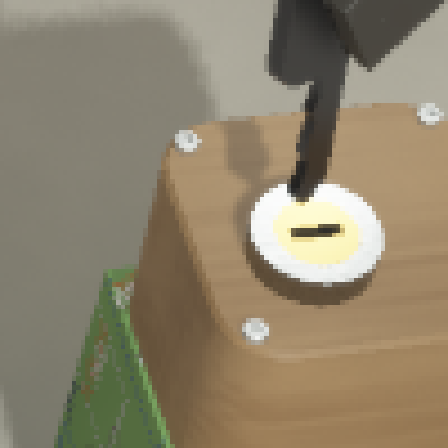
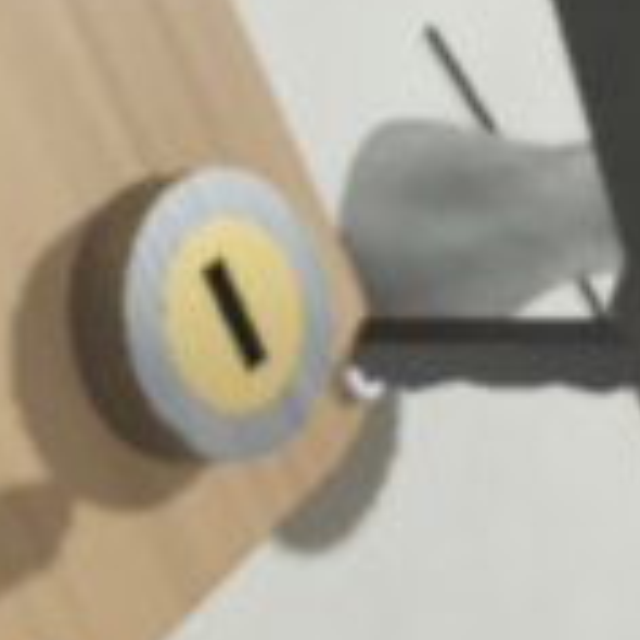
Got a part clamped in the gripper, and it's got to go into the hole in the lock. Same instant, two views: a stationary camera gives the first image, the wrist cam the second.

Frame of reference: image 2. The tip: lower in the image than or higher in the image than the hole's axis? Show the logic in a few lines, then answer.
Tip at (362, 359), hole at (234, 314)
Gap along the axis ≈ 9.6 mm
Pushed straight in, it lands at (263, 366)
Its miss has a component of 53.5 px down in the image
Scale that way ≈ 13.26 px/mm
Offset = 53.5 / 13.26 = 4.0 mm
Final answer: Lower

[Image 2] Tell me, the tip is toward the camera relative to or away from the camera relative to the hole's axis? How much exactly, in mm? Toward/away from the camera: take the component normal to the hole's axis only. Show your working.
Image 2: tip at (362, 359), hole at (234, 314)
Image 1: tip at (301, 198), hole at (317, 231)
Let g be the gap along the axis, d the offset away from image 2's camera, and s the offset downward in image 2
s ≈ 4.0 mm
In image 2 it looks 8.8 mm out along the axis: 0.73 g + 0.68 d - 0.01 s = 8.8
In image 1 it looks 4.4 mm out along the axis: 0.67 g - 0.74 d - 0.02 s = 4.4
Solving: g = 9.6 mm, d = 2.7 mm
Final answer: Away, 2.7 mm

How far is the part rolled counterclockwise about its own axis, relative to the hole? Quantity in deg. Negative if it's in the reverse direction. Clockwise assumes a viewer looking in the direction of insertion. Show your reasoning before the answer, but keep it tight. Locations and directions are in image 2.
Across its tip, its midline runs from (357, 371) to (367, 346)
Matched to the hole, that would run from (353, 366) to (371, 351)
So it's rolled about 30° counterclockwise
Final answer: 30

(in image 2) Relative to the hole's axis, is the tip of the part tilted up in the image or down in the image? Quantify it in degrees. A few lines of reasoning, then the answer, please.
Tip at (362, 359)
20 mm back along its center line: (572, 361)
If it were straight, that would be at (586, 342)
The difference has a component of 17.8 px down in the image
At about 14.47 px/mm, that's 17.8 / 14.47 = 1.2 mm
Its tail end leans asin(1.2 / 20) = 3° that way, so its tip points up in the image
Final answer: Up, 3 deg
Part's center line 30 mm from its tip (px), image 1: (327, 59)
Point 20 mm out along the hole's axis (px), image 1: (340, 150)
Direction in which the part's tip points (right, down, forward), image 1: [-0.04, 0.68, 0.73]
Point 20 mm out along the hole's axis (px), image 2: (446, 296)
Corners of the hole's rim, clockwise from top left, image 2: (199, 271), (220, 253), (269, 357), (248, 376)
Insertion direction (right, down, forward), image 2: [-0.84, 0.06, 0.53]
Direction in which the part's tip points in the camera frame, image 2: [-0.80, -0.01, 0.60]
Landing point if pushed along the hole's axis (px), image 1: (290, 237)
